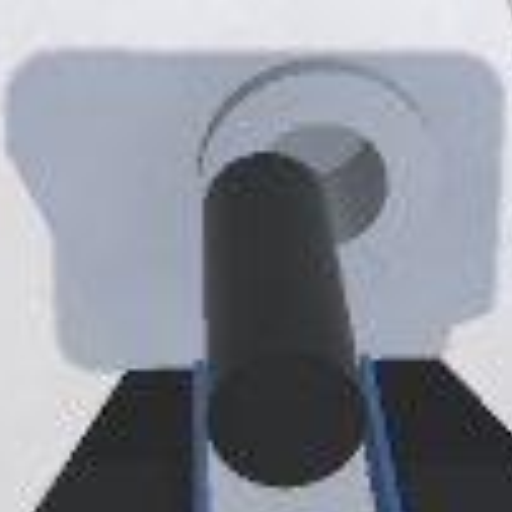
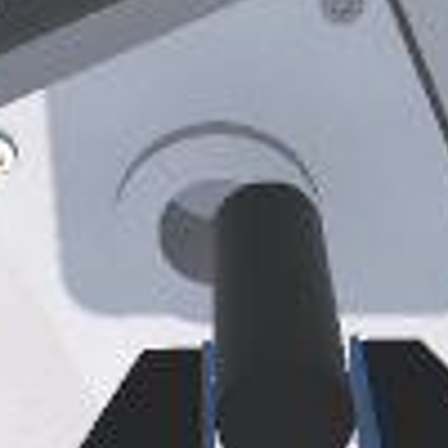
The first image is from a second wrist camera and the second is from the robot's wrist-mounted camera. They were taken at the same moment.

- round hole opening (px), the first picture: [319, 186]
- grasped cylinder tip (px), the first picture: [265, 211]
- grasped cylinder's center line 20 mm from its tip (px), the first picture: [273, 287]
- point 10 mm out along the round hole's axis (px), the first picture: [325, 221]
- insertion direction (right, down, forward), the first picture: [-0.02, -0.45, 0.89]
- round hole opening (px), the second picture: [217, 233]
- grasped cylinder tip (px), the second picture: [266, 231]
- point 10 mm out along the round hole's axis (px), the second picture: [218, 265]
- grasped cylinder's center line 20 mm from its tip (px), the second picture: [273, 300]
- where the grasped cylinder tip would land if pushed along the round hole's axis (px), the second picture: [265, 221]
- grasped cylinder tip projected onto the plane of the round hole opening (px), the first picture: [264, 200]

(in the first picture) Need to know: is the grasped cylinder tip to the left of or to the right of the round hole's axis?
left

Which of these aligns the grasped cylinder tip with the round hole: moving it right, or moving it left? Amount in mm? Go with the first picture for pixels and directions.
6.8 mm right

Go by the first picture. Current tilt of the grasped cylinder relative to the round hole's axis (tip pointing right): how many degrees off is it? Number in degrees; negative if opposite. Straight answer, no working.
0

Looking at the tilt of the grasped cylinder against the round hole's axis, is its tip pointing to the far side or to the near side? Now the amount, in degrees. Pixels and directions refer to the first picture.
0°

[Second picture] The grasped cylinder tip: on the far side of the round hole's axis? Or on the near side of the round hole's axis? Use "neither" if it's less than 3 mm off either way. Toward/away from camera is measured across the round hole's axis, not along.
neither

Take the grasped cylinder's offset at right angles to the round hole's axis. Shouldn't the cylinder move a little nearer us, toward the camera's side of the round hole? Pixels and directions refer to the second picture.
No
